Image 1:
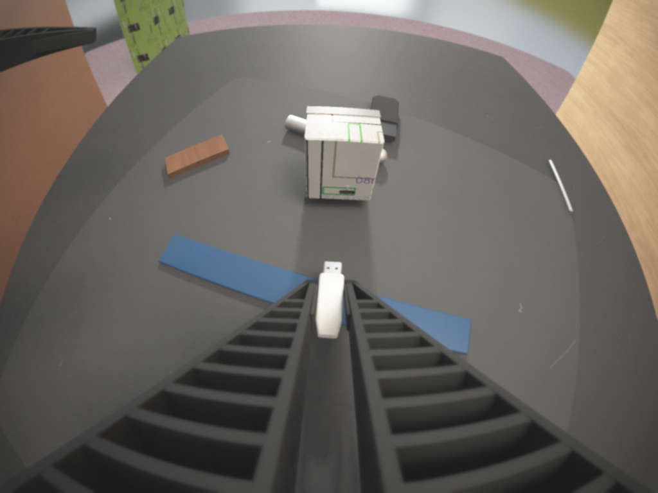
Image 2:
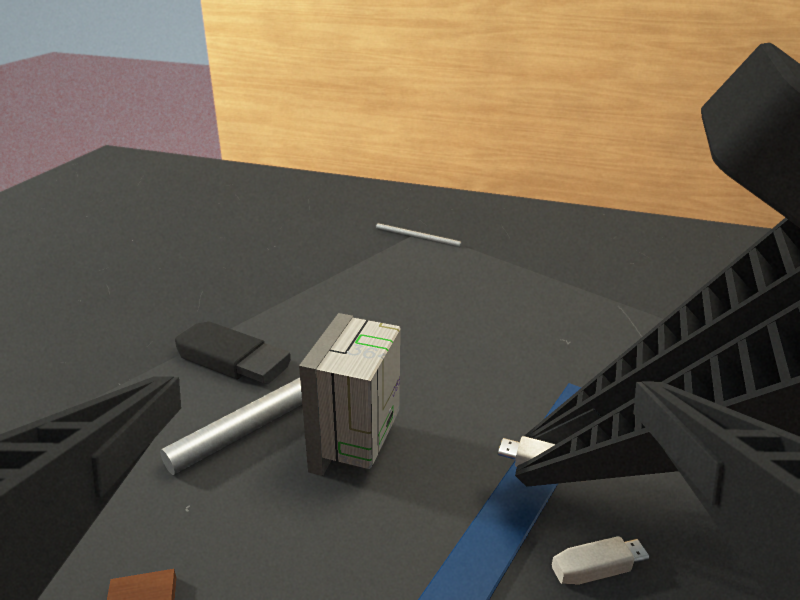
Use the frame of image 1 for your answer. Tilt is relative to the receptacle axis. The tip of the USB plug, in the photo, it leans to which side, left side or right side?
right
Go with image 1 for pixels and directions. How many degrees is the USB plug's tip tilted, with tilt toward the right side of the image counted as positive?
3°
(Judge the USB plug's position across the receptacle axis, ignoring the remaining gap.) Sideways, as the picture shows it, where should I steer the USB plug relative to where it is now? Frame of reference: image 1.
Further right
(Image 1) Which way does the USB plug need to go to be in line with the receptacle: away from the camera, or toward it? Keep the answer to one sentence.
It needs to go away from the camera.
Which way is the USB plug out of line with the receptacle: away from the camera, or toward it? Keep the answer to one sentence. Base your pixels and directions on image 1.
It is out of line toward the camera.
